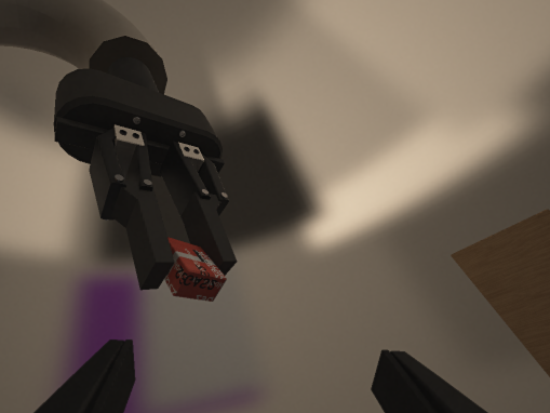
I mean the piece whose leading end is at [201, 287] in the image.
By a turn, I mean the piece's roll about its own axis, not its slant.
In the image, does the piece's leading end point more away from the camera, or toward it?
Toward
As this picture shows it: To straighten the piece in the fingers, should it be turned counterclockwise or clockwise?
Counterclockwise
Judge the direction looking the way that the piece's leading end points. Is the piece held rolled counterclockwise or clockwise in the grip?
Counterclockwise
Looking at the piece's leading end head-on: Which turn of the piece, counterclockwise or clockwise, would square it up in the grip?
Counterclockwise
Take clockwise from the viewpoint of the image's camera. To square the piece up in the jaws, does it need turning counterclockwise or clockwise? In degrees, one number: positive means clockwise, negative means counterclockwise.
-15
